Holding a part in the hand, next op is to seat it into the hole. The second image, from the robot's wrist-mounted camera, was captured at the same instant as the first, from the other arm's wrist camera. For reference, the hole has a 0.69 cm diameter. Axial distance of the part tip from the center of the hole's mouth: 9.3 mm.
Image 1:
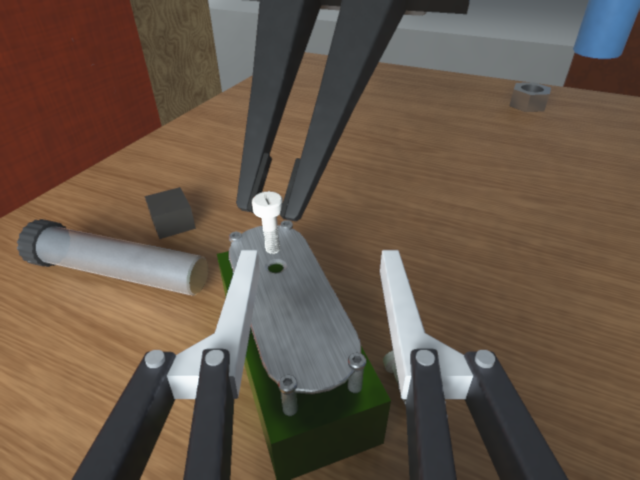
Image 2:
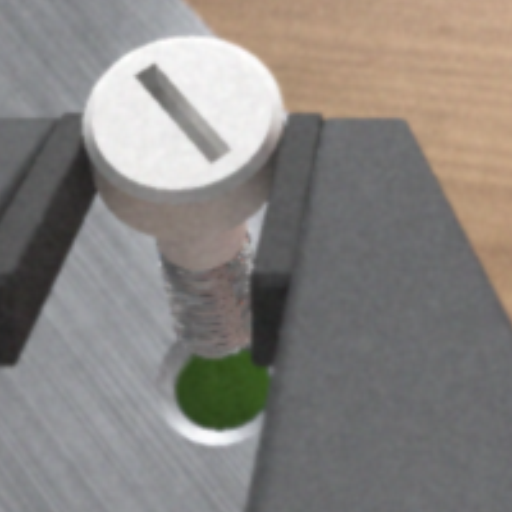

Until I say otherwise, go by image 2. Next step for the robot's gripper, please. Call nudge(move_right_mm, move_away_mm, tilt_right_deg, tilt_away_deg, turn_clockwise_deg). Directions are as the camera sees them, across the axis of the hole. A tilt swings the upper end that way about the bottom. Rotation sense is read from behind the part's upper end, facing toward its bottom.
nudge(-0.4, 0.1, -1, 0, 0)
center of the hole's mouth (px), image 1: [275, 266]
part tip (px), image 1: [273, 249]
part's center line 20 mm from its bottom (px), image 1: [268, 209]
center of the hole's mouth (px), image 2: [222, 381]
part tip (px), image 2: [216, 319]
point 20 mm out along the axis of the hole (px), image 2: [194, 238]
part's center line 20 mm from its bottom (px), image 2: [189, 157]
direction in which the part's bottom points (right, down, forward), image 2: [-0.01, 0.65, 0.76]
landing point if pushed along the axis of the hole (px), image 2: [228, 381]
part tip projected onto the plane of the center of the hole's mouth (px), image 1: [274, 266]
